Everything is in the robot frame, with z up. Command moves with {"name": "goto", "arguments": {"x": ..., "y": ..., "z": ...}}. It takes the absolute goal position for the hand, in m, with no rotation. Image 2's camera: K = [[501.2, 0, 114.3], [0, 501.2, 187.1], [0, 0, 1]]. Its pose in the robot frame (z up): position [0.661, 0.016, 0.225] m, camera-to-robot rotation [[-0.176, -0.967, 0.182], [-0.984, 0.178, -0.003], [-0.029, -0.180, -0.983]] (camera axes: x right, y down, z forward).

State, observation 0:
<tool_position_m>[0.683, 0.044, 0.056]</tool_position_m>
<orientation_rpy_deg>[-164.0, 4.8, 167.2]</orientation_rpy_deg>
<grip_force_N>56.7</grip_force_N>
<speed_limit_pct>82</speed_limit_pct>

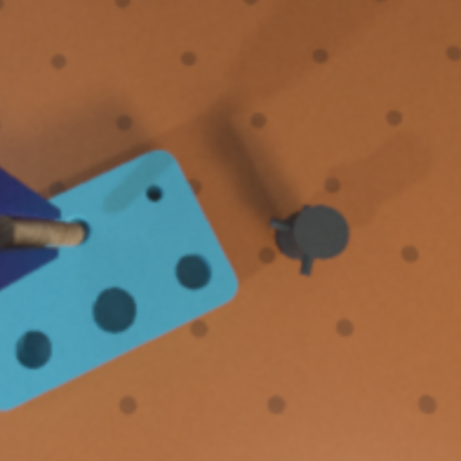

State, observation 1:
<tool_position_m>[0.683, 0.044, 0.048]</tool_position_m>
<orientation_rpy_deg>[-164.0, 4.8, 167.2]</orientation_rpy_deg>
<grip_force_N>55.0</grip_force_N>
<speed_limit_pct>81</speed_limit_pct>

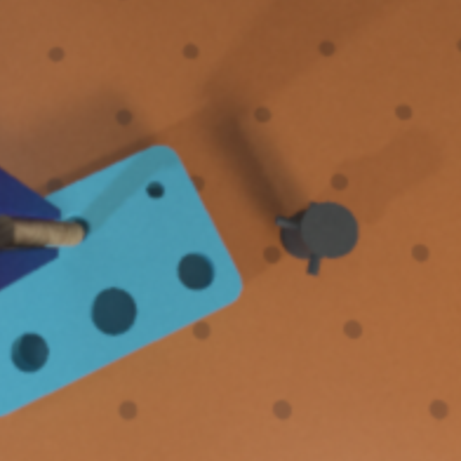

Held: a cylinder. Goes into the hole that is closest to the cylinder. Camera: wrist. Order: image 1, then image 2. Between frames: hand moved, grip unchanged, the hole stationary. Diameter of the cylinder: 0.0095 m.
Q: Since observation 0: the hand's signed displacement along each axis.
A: [0.000, 0.000, -0.008]
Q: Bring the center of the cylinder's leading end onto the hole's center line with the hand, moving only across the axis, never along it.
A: {"name": "goto", "arguments": {"x": 0.686, "y": 0.043, "z": 0.048}}
